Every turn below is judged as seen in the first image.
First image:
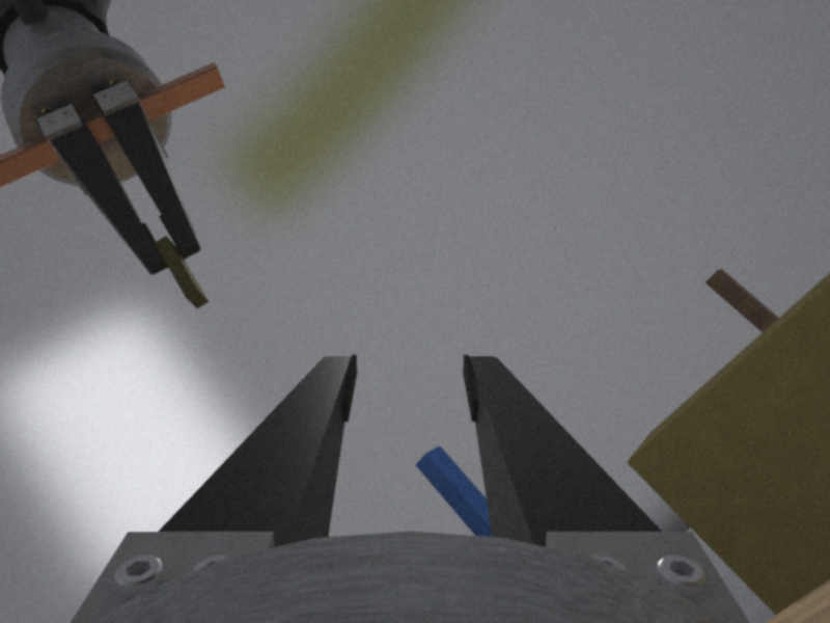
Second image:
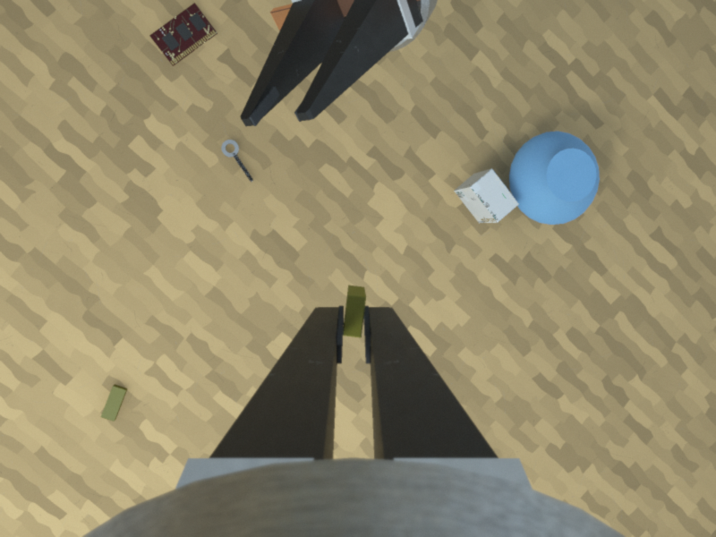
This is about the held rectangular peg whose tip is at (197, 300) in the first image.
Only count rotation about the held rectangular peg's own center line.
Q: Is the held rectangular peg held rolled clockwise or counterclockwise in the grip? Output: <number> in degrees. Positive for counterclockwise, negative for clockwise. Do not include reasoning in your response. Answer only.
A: 7
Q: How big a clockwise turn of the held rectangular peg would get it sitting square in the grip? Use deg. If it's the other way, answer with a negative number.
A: 7
